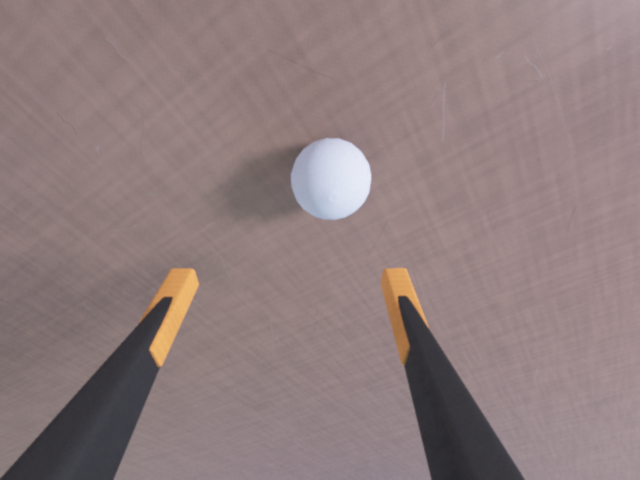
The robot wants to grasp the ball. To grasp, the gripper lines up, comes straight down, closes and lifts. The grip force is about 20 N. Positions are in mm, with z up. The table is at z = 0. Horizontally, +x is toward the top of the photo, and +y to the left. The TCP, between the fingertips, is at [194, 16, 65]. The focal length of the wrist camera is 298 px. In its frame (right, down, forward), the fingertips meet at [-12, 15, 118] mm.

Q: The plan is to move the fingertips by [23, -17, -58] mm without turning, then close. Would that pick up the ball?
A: Yes.

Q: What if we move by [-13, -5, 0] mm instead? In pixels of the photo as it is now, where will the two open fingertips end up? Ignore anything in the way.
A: [217, 299] and [390, 298]

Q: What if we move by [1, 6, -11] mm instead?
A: [191, 258] and [363, 258]

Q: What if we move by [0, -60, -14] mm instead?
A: [345, 253] and [510, 253]
